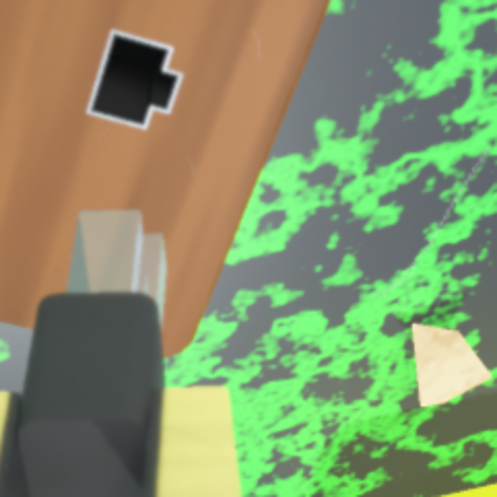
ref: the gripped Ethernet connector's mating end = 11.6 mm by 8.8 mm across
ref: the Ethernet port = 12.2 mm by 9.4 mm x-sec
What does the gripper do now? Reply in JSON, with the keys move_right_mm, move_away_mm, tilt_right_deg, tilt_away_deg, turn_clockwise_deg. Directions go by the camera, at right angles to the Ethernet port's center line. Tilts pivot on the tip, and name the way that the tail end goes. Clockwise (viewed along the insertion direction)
{"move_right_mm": -0.8, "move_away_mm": -0.3, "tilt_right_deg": 0, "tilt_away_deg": 0, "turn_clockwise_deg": 20}
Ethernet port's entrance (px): (129, 80)
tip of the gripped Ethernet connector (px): (114, 250)
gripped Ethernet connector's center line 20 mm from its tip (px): (99, 375)
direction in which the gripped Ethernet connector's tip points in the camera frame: [-0.03, -0.66, 0.75]
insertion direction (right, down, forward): [-0.03, -0.66, 0.75]
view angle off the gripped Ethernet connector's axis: 39.2°
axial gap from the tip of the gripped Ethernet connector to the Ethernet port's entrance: 34 mm
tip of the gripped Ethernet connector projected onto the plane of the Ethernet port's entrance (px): (135, 83)
